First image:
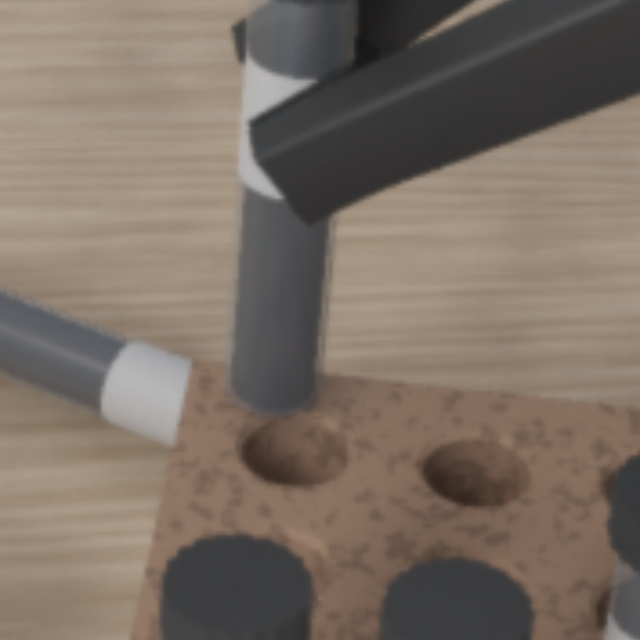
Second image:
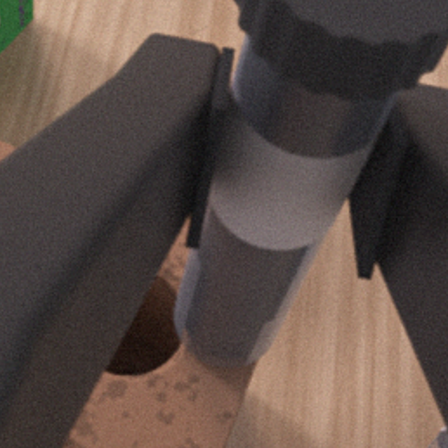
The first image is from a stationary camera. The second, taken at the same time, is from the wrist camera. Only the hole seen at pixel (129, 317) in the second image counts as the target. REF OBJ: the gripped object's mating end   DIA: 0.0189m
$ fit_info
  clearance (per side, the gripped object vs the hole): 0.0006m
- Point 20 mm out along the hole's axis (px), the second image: [137, 269]
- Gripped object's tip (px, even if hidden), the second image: [226, 317]
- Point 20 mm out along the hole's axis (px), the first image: [301, 363]
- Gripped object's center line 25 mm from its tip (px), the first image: [280, 284]
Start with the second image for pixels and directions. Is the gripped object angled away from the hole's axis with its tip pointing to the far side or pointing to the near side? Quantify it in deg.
1° to the far side
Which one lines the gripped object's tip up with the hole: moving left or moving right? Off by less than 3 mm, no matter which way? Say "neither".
Left
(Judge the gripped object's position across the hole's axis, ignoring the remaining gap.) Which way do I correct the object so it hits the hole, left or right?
left
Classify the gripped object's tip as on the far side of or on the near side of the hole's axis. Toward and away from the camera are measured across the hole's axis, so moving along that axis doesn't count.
Far side
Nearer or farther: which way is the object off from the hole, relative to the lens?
Farther
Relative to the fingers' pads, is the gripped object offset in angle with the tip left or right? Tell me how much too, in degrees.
1° left
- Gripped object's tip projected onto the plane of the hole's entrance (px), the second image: [226, 318]
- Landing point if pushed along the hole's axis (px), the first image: [271, 391]
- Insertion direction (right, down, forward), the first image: [-0.06, 0.72, 0.69]
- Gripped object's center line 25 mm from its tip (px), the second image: [247, 261]
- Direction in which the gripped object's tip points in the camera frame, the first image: [-0.09, 0.73, 0.68]
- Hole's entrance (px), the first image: [296, 447]
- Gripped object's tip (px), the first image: [271, 390]
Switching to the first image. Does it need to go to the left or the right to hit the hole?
right
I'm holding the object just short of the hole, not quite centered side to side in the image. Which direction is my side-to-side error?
Leftward.
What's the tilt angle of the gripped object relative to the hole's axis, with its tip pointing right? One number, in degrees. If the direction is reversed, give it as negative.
-1
